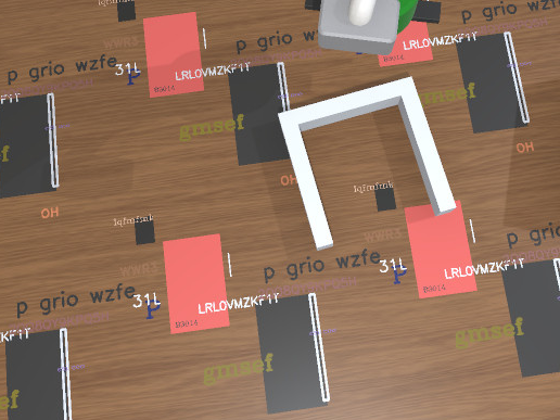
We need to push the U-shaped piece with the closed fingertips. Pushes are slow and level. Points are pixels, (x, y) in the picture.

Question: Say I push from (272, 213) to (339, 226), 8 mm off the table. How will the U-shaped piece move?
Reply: It slides, and turns counterclockwise by about 15° (seen from above).
